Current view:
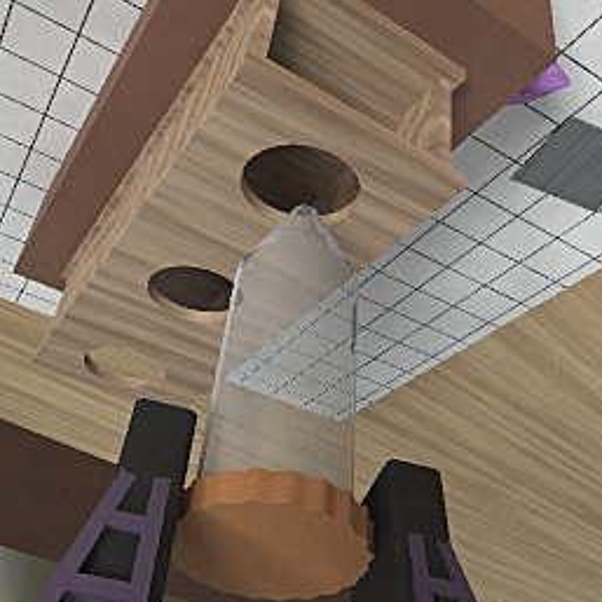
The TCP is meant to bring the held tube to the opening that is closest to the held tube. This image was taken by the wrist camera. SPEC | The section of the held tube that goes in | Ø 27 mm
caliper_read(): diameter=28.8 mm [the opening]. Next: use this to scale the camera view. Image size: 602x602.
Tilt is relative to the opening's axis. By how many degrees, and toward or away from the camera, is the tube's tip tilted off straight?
11 degrees, away from the camera.
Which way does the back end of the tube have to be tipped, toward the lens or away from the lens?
Away from the lens
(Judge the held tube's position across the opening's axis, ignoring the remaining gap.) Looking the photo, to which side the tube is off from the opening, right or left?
Right
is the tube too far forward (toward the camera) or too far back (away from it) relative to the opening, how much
too far back, 6 mm
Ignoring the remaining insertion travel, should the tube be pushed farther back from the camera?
No.
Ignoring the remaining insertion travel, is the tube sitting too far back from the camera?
Yes.
